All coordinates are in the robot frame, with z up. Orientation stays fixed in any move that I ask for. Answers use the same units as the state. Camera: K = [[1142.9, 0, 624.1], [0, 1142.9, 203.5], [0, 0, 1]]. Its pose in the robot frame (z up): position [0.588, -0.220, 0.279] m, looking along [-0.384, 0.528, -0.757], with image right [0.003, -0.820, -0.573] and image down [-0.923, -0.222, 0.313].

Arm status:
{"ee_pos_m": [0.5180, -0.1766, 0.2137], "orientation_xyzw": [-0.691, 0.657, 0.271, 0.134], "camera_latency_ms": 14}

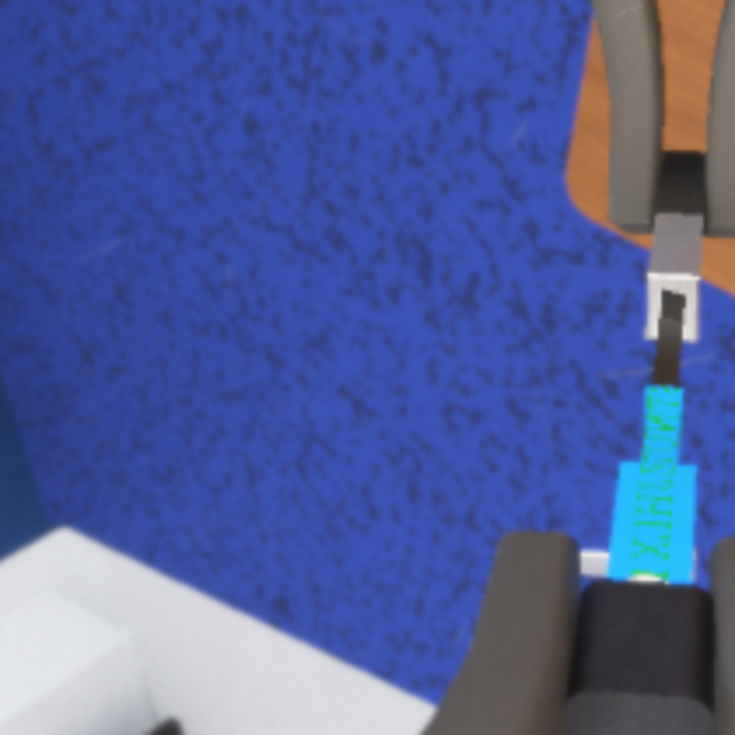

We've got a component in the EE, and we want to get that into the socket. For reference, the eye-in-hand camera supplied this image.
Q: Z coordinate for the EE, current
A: 0.2137
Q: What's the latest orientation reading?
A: [-0.691, 0.657, 0.271, 0.134]
